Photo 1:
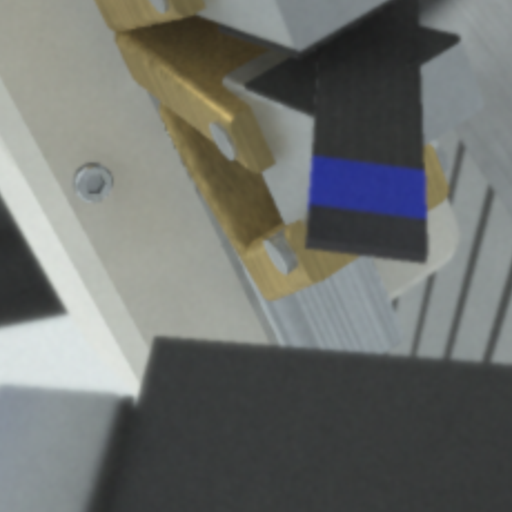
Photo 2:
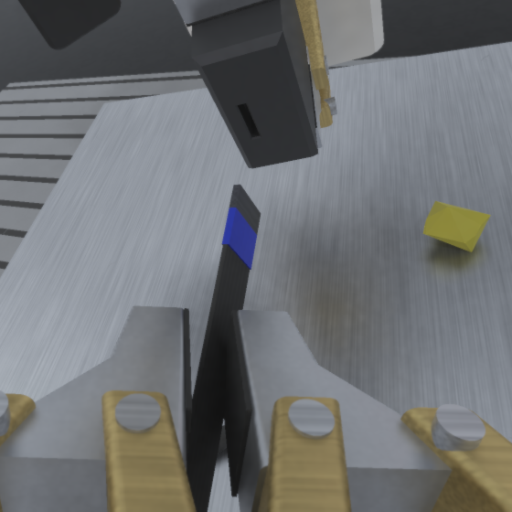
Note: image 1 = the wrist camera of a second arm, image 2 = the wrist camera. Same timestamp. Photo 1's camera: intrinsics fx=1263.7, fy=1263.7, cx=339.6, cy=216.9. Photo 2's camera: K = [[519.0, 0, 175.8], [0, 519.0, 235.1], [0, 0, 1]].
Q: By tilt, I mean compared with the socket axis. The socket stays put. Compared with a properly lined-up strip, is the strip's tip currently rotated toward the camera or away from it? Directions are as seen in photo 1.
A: The tip is rotated 11° away from the camera.
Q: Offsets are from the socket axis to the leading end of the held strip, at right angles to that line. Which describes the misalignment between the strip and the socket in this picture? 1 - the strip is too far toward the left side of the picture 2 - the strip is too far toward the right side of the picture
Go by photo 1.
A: 1
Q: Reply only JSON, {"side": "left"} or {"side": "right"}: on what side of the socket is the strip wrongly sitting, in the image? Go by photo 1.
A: {"side": "left"}
